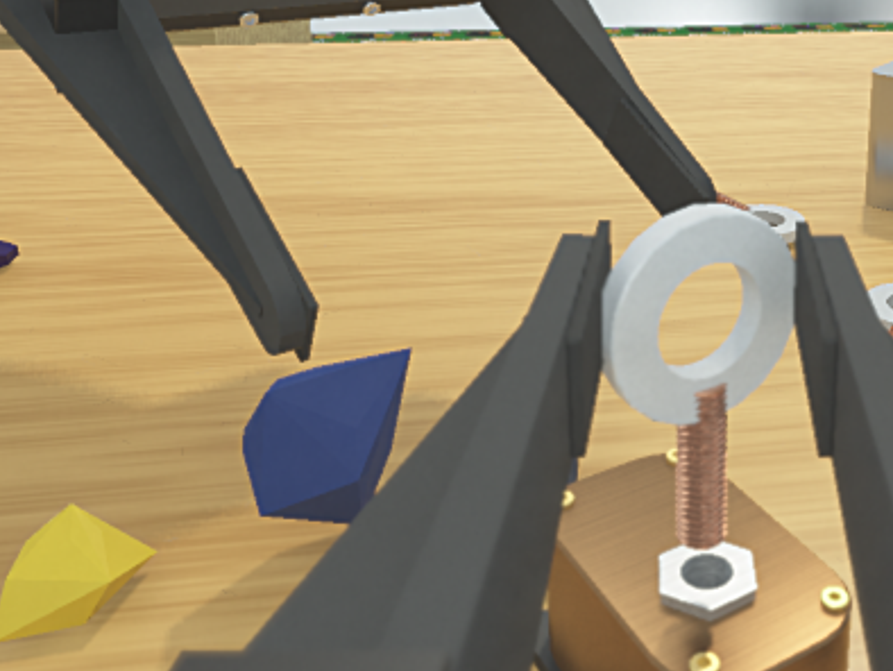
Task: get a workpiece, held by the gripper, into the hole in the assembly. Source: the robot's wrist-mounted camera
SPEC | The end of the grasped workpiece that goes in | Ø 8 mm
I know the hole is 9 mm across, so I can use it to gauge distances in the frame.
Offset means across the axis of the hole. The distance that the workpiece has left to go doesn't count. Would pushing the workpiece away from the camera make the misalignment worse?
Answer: No
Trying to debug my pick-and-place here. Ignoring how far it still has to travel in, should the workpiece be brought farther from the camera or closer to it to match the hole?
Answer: Farther
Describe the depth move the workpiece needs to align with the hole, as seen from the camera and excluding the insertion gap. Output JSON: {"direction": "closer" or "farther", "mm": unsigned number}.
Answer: {"direction": "farther", "mm": 2.6}
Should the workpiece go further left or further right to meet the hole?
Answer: right
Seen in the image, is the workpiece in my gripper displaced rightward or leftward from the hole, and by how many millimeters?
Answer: Leftward, 0.9 mm
